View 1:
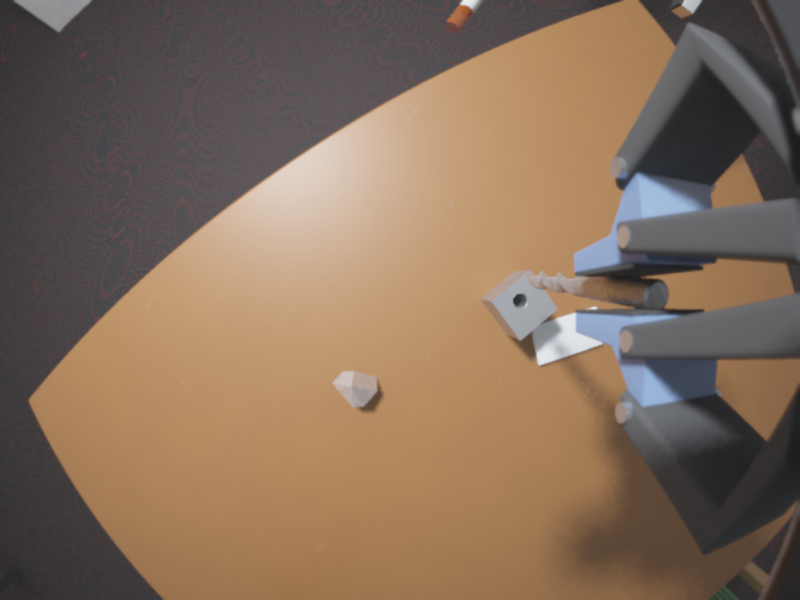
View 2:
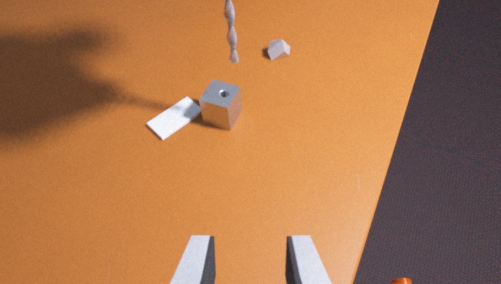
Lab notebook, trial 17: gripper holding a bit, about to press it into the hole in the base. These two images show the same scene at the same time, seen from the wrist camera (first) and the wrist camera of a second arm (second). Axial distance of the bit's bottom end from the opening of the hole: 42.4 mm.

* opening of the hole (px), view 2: [224, 93]
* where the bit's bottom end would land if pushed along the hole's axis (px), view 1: [508, 280]
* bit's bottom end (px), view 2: [234, 61]
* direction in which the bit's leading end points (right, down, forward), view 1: [0.02, -0.09, 1.00]
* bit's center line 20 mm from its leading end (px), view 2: [231, 39]
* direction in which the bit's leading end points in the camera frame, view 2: [0.04, 0.64, 0.76]
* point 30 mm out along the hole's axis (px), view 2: [221, 68]
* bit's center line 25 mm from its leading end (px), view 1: [550, 281]
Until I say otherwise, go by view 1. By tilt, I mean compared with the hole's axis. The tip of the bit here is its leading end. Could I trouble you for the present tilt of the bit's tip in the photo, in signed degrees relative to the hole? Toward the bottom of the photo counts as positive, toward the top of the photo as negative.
-3°
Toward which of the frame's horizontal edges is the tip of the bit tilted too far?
Toward the top edge
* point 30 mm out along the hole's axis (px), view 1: [537, 303]
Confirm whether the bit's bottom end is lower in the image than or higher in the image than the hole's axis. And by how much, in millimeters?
11.6 mm higher
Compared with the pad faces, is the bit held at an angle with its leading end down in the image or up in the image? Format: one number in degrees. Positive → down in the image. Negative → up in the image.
-6
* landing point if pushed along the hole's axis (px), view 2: [237, 98]
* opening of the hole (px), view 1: [520, 300]
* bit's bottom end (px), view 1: [532, 279]
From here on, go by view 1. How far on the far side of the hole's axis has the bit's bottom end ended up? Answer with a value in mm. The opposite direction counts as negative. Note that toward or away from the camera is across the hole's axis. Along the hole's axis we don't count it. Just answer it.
-8.1
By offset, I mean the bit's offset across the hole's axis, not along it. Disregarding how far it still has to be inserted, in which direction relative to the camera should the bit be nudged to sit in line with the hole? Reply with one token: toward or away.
away
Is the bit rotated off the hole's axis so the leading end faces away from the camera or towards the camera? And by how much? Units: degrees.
0°
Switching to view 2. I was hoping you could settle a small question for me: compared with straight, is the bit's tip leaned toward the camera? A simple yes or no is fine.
Yes
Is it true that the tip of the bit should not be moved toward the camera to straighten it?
Yes
